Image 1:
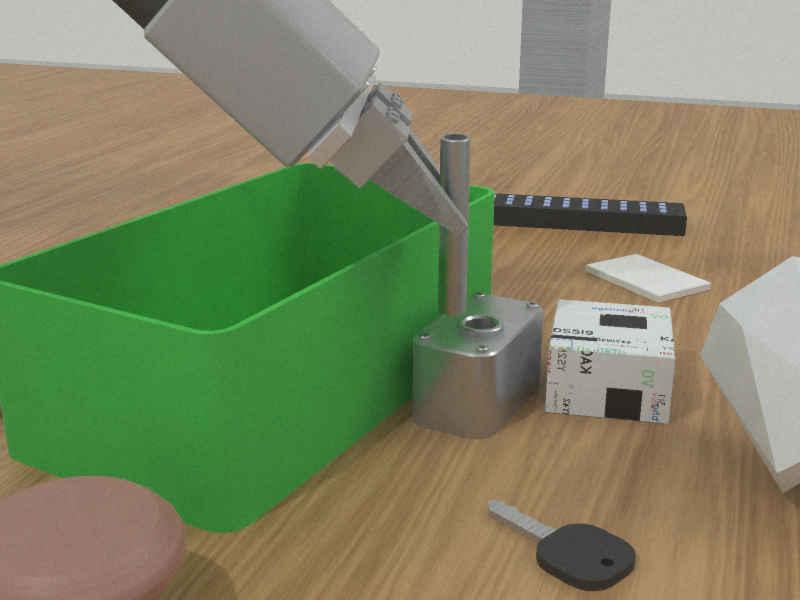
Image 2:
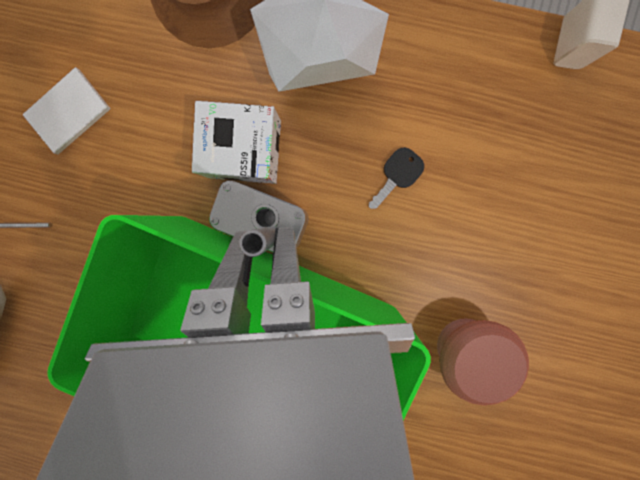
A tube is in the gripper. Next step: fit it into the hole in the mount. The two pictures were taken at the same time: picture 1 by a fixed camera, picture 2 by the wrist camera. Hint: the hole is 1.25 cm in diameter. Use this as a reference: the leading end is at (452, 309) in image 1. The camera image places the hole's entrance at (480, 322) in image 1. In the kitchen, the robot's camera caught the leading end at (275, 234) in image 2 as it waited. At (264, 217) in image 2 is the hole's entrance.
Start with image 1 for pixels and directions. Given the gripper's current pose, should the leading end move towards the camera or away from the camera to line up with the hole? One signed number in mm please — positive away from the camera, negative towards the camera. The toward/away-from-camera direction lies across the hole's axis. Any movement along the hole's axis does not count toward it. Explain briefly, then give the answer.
Image 1: leading end at (452, 309), hole at (480, 322)
Image 2: leading end at (275, 234), hole at (264, 217)
Let g be the gap along the axis, d the offset away from image 1's camera, and s the offset to the right in image 1
s ≈ -11.2 mm
In image 1 it looks 4.5 mm out along the axis: 0.93 g + 0.38 d + 0.01 s = 4.5
In image 2 it looks -6.8 mm out along the axis: 0.22 g + 0.97 d + 0.07 s = -6.8
Solving: g = 8.3 mm, d = -8.1 mm
Answer: 8.1
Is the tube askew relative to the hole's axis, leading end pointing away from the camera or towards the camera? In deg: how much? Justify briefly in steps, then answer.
If it were straight, the tube would be seen about 69° from end-on
It's seen about 66° from end-on
Its tail end leans 69 - 66 = 3° towards the camera, so its leading end points away from the camera
Answer: away, 3 deg
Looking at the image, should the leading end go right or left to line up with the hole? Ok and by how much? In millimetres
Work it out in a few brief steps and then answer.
Leading end at (452, 309), hole at (480, 322)
Gap along the axis ≈ 8.2 mm
Pushed straight in, it lands at (451, 329)
Its miss has a component of 28.9 px left
Scale that way ≈ 2.58 px/mm
Offset = 28.9 / 2.58 = 11.2 mm
Answer: right, 11.2 mm
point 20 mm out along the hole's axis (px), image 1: (482, 274)
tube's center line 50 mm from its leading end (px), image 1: (454, 183)
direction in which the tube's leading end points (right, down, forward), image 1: [0.00, 0.91, 0.41]
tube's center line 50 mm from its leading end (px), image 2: (260, 240)
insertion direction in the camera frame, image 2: [0.03, -0.07, 1.00]
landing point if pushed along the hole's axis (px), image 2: (277, 234)
